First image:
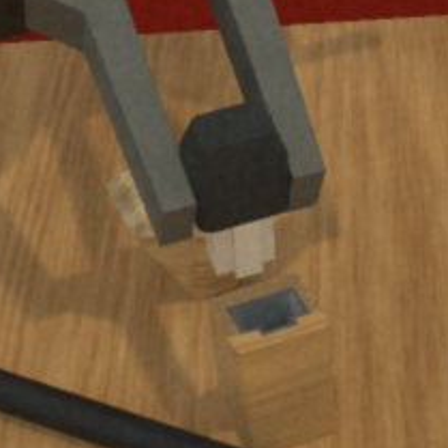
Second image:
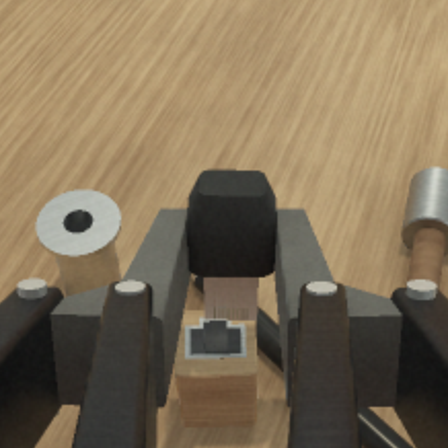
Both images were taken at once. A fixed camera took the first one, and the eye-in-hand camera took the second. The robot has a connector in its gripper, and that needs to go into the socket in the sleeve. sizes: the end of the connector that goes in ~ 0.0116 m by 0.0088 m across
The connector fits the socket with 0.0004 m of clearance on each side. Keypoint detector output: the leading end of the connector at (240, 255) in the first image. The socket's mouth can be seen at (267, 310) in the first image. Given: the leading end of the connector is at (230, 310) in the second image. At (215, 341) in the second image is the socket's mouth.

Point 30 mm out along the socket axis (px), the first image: (253, 183)
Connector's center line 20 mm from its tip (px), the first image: (235, 183)
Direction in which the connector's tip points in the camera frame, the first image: [0.01, 0.63, 0.77]
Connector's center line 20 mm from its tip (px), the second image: (231, 241)
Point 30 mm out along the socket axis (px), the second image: (211, 266)
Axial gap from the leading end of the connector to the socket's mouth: 14.3 mm
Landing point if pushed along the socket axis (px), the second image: (231, 343)
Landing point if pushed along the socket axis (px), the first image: (247, 314)
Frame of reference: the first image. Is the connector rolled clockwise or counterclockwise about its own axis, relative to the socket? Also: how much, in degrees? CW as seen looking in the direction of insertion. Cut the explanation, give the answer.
2° clockwise
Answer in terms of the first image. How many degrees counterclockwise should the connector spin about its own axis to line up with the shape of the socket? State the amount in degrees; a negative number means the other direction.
2
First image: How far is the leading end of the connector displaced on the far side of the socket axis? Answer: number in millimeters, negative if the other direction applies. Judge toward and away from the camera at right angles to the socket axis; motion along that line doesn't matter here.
-0.4
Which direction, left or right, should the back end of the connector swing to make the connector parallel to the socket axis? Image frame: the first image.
Left
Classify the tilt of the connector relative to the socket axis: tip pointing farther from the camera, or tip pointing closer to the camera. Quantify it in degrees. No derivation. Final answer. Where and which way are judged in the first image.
12° farther
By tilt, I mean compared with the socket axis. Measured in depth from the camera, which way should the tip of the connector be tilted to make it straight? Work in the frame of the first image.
Toward the camera
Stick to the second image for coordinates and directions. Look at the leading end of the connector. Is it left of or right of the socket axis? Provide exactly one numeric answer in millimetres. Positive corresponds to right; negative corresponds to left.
3.8
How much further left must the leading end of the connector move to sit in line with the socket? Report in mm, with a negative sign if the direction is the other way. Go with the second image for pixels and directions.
3.8
